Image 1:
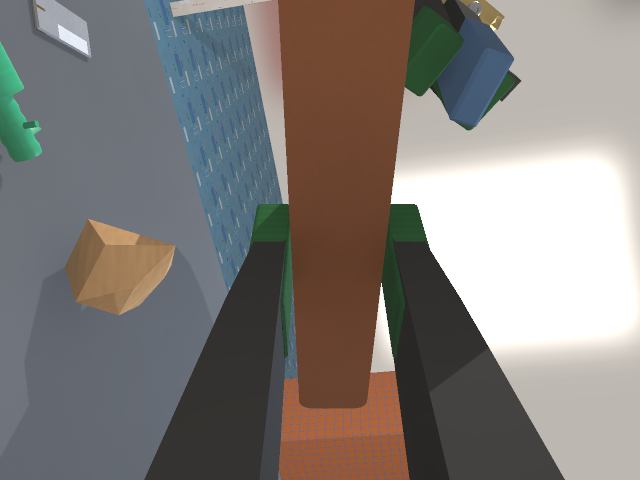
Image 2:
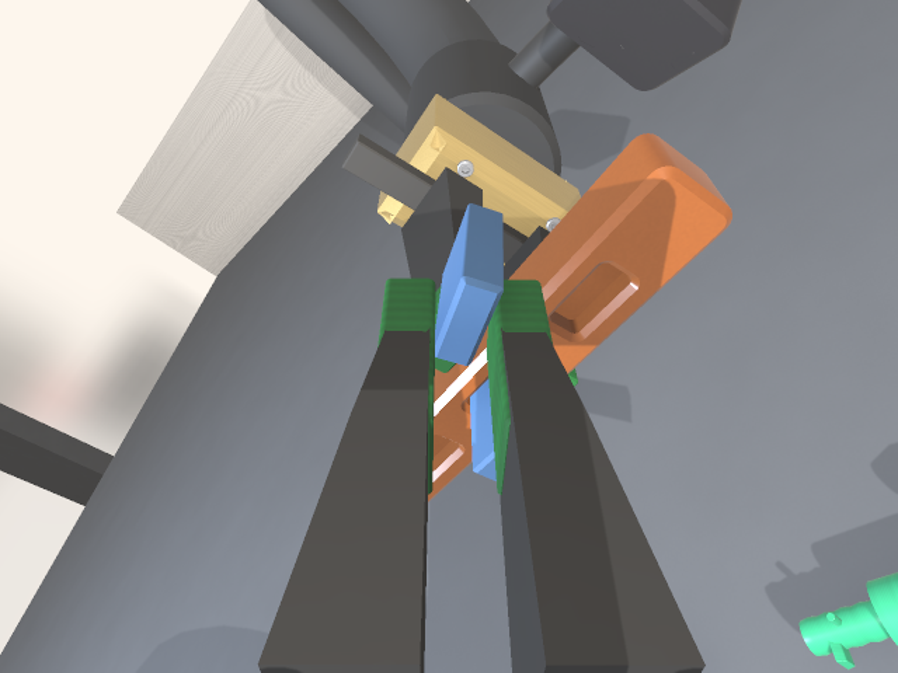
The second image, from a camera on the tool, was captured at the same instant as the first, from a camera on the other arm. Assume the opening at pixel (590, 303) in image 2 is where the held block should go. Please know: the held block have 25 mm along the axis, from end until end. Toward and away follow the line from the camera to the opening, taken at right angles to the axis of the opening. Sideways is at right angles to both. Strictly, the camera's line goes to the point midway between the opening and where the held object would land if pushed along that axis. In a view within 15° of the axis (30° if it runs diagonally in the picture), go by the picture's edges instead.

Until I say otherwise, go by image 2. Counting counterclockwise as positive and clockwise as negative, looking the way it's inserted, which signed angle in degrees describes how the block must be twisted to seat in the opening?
-16.7°

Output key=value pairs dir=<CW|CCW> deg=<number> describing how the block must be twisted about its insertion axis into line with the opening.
dir=CW deg=16.7

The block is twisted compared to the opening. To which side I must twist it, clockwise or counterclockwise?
Clockwise

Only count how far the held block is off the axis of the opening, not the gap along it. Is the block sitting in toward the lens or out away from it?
in

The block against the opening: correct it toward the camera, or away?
away

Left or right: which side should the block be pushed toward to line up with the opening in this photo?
right

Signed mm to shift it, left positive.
-20.0 mm

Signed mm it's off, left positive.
20.0 mm

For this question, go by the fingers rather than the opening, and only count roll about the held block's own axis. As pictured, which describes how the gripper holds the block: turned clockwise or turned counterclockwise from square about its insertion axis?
It's held turned clockwise from square.

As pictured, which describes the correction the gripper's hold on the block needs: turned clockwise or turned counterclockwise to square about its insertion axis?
It needs to be turned counterclockwise.

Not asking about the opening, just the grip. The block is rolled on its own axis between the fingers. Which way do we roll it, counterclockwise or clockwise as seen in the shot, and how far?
Counterclockwise, 16.4°

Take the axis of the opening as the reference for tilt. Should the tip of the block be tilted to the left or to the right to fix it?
The tip should be tilted to the left.

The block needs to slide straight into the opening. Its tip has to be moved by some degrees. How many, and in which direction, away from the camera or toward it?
3.5 degrees, toward the camera.

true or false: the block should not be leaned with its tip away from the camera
true

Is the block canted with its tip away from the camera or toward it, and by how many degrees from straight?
Tip away from the camera, 3.5°
